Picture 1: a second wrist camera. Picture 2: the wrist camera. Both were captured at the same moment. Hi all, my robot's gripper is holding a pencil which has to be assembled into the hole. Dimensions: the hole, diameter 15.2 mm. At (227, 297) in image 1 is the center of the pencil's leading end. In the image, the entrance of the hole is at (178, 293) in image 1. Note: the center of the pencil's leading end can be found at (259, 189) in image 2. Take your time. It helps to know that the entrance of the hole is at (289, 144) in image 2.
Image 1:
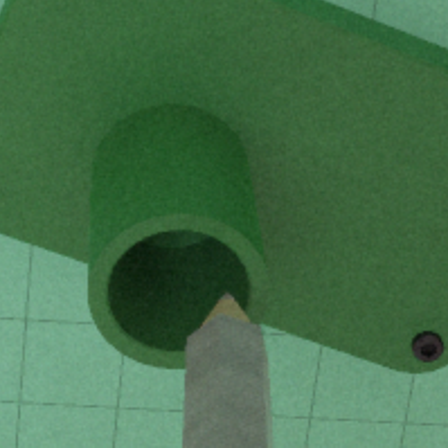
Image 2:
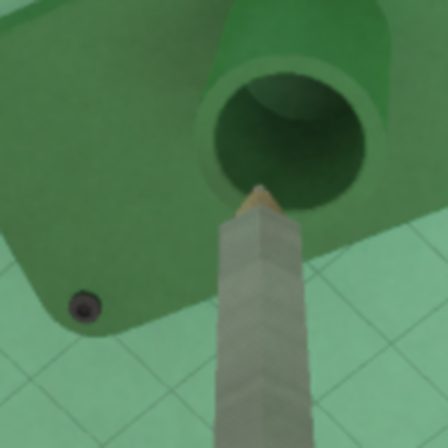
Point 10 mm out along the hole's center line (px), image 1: (182, 351)
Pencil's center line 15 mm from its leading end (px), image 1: (228, 377)
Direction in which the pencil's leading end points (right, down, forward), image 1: [0.02, -0.25, 0.97]
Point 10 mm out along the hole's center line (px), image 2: (280, 194)
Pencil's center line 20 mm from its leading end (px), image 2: (261, 304)
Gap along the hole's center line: 1.7 mm
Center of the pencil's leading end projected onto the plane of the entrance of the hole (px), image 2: (261, 180)
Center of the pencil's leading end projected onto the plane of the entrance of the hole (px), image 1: (226, 287)
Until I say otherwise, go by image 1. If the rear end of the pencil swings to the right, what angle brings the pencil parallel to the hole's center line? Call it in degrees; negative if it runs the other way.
+3
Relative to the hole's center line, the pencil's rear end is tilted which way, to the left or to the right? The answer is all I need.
Left
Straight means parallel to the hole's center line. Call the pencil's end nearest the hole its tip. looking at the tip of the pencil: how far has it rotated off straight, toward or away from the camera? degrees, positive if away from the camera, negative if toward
+5°
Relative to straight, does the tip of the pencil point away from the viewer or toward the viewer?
away
